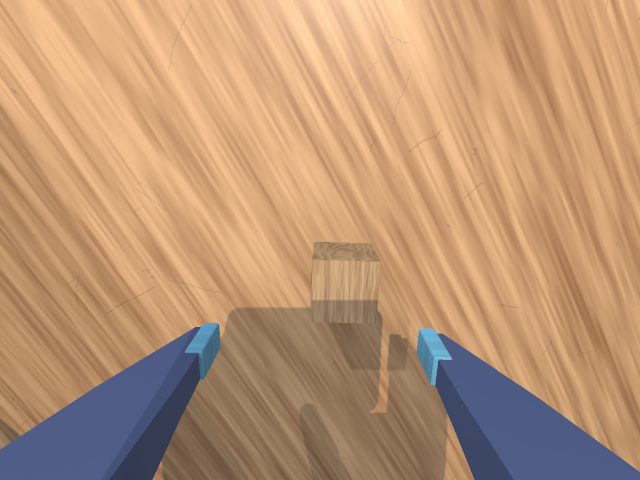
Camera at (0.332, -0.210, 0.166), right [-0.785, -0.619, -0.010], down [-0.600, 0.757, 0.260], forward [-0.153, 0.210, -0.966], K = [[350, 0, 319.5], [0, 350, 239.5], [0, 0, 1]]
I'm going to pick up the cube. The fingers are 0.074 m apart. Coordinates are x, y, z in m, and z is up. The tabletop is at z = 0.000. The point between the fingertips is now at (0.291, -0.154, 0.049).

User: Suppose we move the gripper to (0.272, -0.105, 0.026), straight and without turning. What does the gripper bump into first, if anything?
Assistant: Nothing

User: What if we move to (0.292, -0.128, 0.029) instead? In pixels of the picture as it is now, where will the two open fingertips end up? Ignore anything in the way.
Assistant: (198, 352) and (364, 356)

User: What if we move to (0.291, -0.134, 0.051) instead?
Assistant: (188, 377) and (382, 382)

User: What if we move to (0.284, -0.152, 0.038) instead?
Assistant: (238, 334) and (419, 339)

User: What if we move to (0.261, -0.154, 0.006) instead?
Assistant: (292, 323) and (438, 327)

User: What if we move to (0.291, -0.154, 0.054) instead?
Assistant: (215, 343) and (421, 349)

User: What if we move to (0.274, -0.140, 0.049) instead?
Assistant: (235, 384) and (424, 389)

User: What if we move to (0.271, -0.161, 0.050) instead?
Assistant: (273, 353) and (470, 359)

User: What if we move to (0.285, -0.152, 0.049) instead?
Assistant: (229, 346) and (424, 351)
